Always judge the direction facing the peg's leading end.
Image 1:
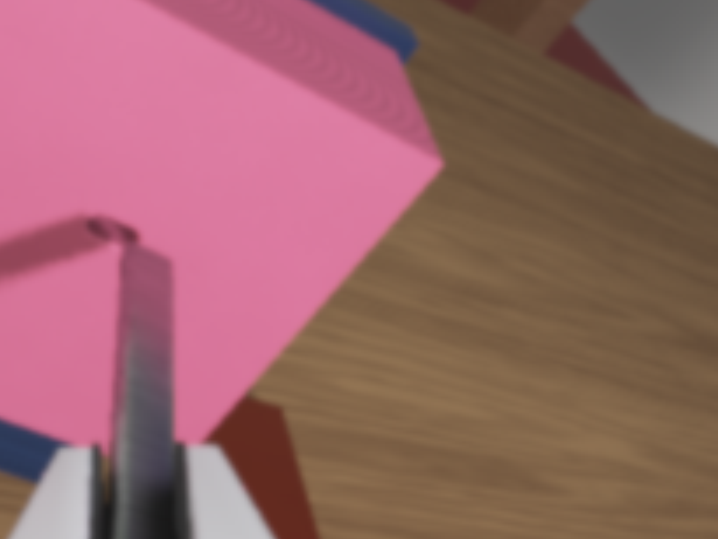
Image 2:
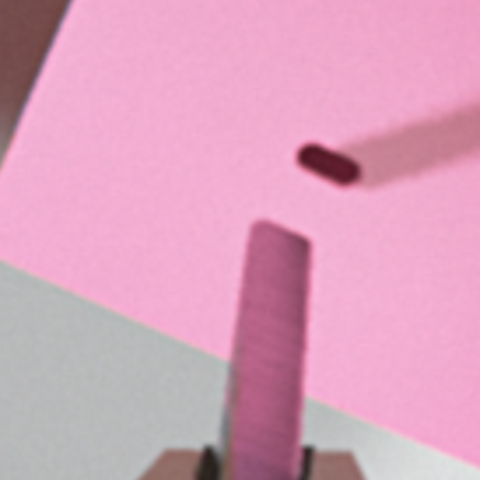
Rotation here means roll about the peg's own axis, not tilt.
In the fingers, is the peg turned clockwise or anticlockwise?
anticlockwise
